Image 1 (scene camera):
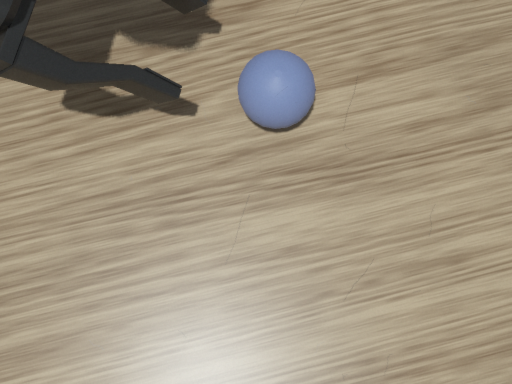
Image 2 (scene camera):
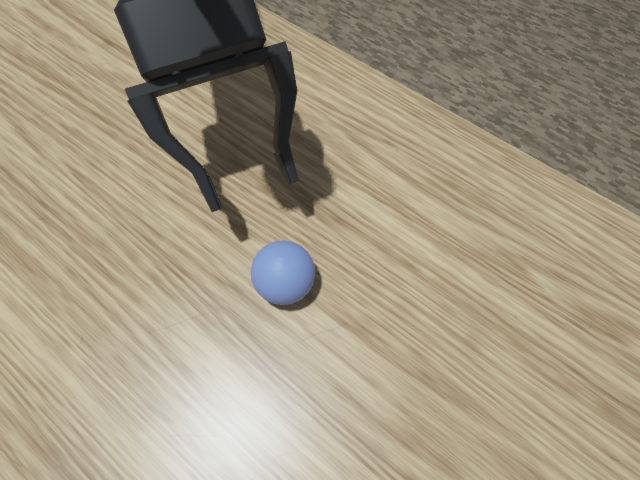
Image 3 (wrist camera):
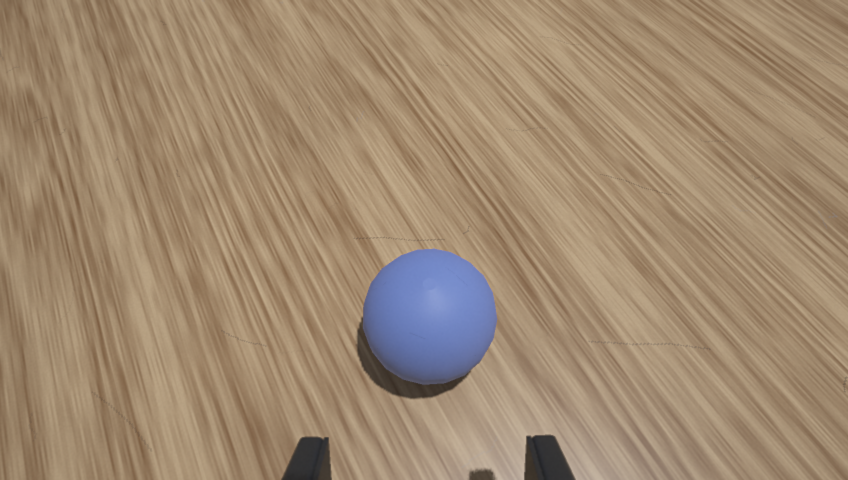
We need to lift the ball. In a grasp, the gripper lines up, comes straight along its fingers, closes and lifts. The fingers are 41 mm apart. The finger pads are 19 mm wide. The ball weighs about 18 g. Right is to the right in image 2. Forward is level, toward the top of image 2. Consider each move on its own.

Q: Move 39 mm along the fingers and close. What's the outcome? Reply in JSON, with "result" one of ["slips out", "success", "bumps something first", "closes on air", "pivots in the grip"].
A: {"result": "slips out"}

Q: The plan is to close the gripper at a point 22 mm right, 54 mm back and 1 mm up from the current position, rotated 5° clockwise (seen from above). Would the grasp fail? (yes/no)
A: yes
